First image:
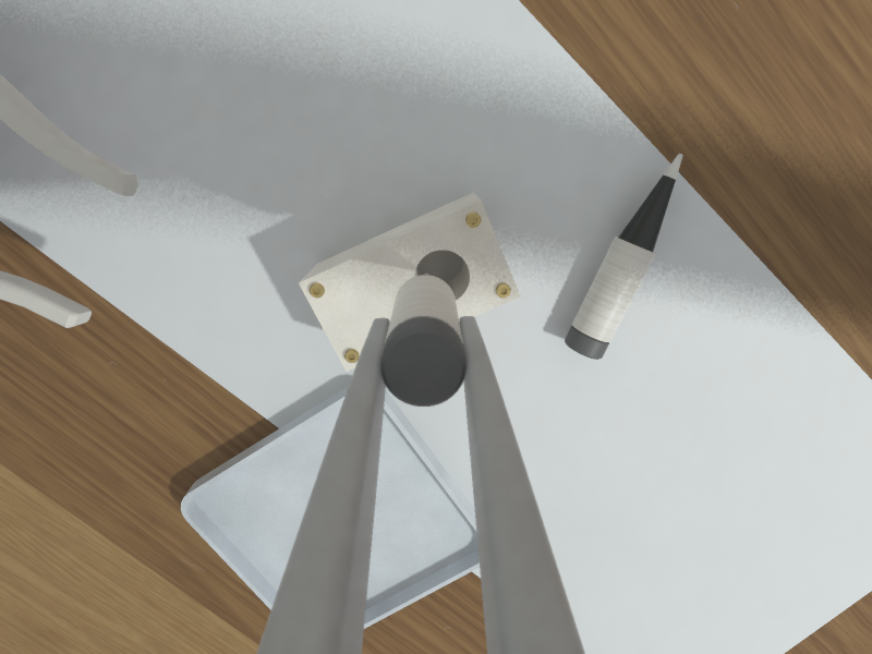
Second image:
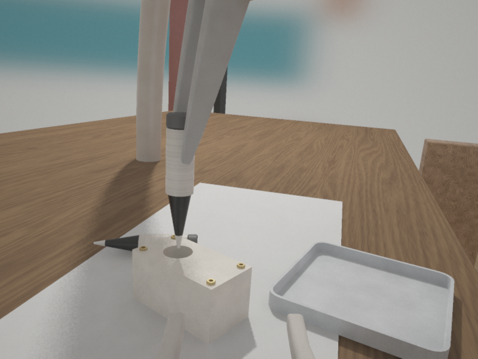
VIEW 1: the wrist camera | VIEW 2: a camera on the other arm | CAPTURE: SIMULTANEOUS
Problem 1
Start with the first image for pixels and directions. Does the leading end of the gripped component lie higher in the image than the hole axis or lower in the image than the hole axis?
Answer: higher
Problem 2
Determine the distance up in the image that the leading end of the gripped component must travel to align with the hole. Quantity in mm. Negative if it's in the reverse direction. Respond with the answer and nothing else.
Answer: -1.8
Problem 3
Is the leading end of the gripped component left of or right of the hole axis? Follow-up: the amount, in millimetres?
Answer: left, 6.2 mm
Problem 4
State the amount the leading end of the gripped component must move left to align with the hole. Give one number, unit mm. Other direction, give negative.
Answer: -6.2
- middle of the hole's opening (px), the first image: [442, 277]
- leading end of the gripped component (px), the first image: [426, 276]
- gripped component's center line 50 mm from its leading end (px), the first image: [425, 313]
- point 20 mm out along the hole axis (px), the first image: [443, 289]
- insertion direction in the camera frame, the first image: [-0.01, -0.31, 0.95]
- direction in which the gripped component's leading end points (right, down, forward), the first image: [-0.01, -0.30, 0.95]
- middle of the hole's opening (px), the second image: [178, 251]
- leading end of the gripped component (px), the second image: [178, 247]
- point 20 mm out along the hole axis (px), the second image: [178, 225]
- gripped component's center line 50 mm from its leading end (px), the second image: [179, 179]
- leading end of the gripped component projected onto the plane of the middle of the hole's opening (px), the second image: [178, 255]
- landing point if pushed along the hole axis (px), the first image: [426, 272]
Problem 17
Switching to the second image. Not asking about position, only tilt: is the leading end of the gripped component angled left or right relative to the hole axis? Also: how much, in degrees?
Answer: 0°
